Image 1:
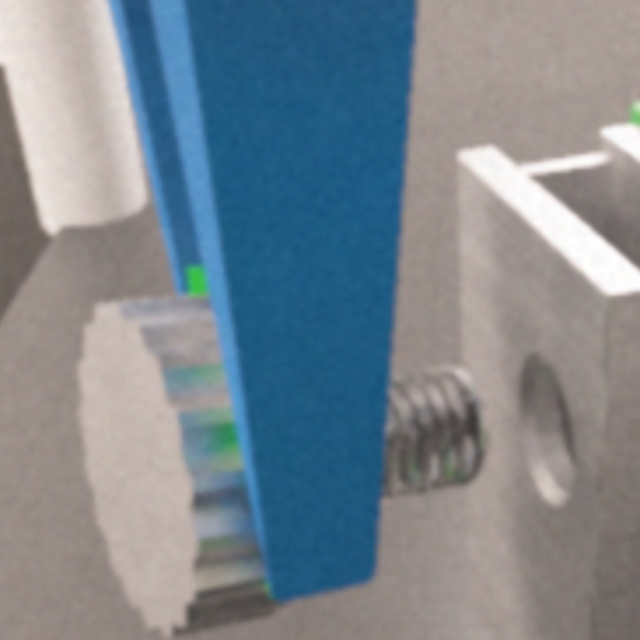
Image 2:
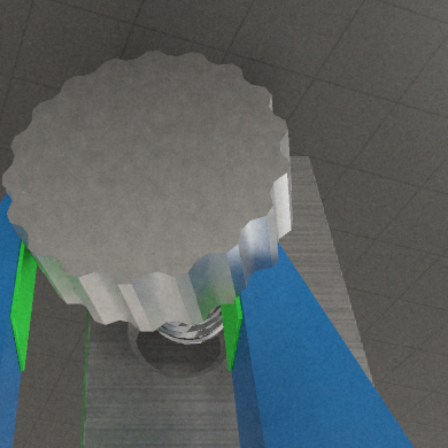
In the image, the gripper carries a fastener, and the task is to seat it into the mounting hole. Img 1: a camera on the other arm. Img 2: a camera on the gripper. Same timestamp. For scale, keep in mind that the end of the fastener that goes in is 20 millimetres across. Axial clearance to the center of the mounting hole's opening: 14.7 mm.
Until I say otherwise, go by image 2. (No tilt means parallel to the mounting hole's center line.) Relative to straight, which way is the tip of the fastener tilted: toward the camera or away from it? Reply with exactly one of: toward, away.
away
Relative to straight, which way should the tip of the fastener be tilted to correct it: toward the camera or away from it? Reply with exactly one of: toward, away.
toward
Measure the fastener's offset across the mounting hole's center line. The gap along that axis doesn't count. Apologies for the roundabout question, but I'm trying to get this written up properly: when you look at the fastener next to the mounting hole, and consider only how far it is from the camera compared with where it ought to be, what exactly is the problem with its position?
It's too close to the camera
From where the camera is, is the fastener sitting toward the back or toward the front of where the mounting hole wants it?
front
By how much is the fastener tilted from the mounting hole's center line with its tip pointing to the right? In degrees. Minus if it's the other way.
11
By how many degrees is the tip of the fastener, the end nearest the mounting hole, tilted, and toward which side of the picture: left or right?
11° to the right
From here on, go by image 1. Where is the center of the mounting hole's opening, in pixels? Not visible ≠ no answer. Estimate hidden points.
(545, 430)
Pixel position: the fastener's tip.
(459, 426)
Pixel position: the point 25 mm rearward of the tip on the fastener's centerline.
(324, 446)
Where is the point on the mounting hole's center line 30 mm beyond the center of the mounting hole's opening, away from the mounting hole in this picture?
(374, 464)
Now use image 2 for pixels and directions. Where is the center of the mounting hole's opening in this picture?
(179, 331)
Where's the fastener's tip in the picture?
(191, 305)
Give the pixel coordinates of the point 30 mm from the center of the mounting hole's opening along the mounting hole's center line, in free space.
(187, 251)
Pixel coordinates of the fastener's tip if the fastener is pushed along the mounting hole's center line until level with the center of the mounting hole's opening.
(187, 341)
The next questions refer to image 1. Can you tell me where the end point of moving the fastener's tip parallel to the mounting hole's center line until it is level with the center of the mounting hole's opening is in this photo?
(542, 410)
